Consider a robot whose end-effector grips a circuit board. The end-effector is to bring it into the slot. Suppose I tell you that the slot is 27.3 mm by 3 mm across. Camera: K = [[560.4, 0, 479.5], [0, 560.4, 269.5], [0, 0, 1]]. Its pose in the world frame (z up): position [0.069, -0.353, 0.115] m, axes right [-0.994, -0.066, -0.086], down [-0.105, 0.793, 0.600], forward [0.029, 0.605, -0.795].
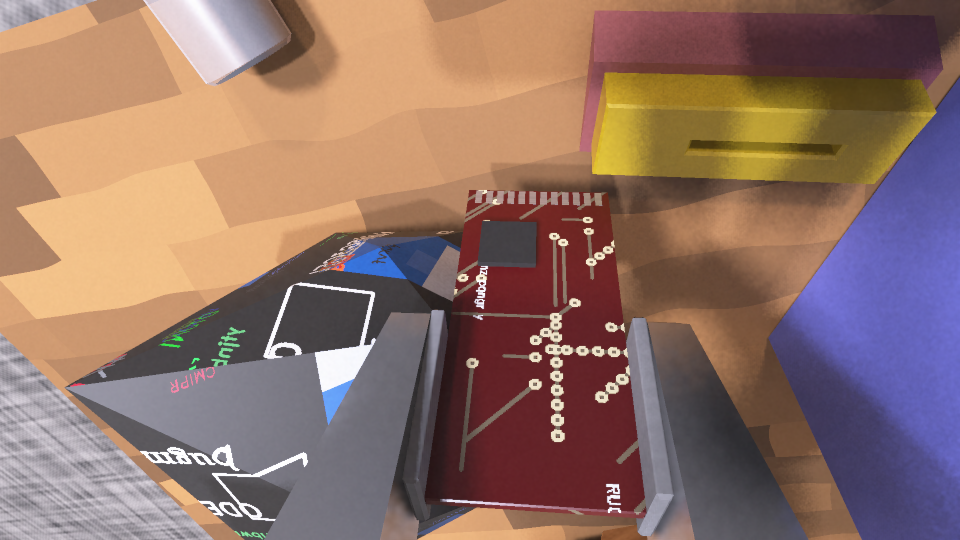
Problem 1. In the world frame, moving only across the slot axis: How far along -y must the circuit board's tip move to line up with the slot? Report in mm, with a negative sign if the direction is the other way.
5.6

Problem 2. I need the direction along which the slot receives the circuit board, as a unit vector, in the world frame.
[0.03, -0.37, -0.93]

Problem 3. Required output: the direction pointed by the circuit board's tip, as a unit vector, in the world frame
[0.02, -0.17, -0.99]

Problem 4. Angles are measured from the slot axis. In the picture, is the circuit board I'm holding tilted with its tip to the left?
Yes

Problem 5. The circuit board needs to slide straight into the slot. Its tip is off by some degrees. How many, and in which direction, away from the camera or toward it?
11.5 degrees, away from the camera.

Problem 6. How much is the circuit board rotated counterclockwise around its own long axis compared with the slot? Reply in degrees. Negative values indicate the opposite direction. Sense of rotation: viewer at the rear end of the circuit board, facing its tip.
1.0

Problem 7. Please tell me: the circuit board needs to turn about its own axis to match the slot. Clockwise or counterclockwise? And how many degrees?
1.0° clockwise
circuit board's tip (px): [537, 193]
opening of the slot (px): [764, 150]
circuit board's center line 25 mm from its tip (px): [536, 294]
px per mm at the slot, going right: 5.9
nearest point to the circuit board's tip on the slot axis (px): [774, 192]
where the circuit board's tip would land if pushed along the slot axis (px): [539, 153]
